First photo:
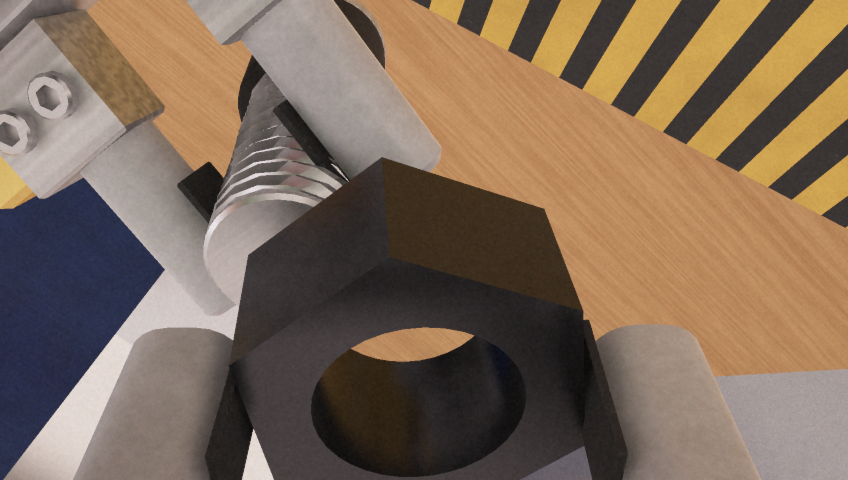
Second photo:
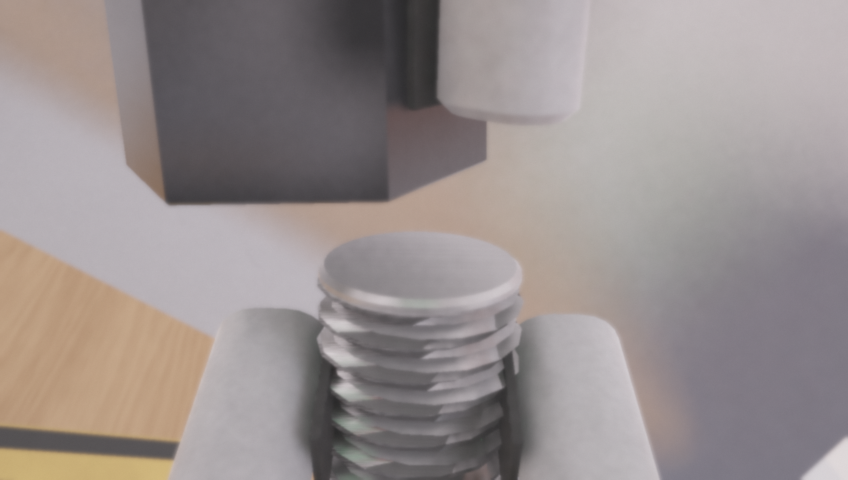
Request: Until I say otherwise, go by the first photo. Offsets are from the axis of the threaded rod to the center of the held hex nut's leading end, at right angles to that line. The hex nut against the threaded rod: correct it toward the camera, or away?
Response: away
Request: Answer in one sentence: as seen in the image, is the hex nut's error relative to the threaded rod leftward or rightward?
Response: Its error is rightward.
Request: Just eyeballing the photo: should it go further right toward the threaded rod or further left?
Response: It should go further left.
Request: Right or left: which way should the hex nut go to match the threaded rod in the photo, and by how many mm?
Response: Left, 14.8 mm
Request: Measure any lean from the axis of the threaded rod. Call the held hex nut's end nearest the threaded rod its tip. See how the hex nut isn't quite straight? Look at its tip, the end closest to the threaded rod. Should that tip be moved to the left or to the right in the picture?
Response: Right
